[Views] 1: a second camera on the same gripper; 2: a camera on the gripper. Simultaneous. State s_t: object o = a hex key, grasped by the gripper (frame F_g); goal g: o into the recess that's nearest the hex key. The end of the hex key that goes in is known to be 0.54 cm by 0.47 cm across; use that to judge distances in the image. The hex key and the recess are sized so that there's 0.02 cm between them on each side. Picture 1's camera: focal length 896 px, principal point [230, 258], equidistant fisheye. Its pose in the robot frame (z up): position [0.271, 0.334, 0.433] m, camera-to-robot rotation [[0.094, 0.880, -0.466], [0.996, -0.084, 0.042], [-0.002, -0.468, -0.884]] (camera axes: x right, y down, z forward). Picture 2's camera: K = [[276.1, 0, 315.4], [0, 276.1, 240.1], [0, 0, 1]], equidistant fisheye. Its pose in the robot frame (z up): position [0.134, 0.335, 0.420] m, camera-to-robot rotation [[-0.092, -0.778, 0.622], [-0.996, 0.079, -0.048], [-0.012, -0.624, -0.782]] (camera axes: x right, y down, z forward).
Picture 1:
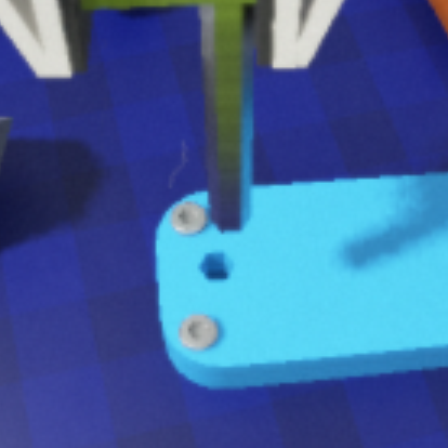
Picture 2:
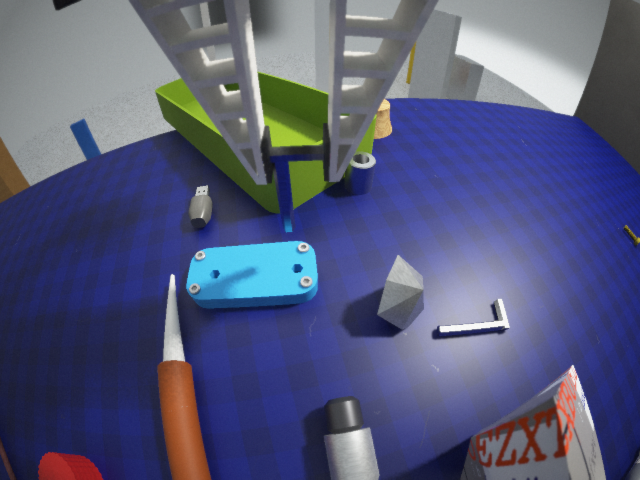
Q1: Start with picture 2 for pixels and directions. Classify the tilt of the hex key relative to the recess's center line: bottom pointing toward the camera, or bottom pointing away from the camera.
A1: Away
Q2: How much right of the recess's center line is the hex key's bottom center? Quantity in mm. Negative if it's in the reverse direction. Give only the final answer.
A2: -1
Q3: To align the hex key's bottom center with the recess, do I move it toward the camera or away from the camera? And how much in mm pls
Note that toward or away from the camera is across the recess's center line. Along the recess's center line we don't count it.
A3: Toward, 5 mm
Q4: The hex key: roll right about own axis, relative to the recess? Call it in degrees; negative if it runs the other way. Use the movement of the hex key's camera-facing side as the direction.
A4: -3
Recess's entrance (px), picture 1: [216, 266]
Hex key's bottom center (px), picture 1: [230, 219]
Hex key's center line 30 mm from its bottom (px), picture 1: [227, 51]
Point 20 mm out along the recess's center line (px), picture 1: [214, 198]
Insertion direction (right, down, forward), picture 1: [0.00, 0.47, 0.88]
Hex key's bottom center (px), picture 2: [289, 228]
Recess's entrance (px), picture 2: [297, 268]
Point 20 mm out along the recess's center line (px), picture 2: [294, 242]
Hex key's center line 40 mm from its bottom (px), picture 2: [279, 153]
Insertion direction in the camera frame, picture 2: [0.01, 0.62, 0.78]
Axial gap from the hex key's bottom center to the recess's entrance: 23 mm
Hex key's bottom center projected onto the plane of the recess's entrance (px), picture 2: [293, 259]
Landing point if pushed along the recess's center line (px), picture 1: [230, 296]
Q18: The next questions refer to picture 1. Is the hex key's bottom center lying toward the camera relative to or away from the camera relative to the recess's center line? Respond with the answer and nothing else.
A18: Toward
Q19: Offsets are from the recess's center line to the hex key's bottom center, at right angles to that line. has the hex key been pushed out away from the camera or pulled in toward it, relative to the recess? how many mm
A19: pulled in toward the camera, 5 mm
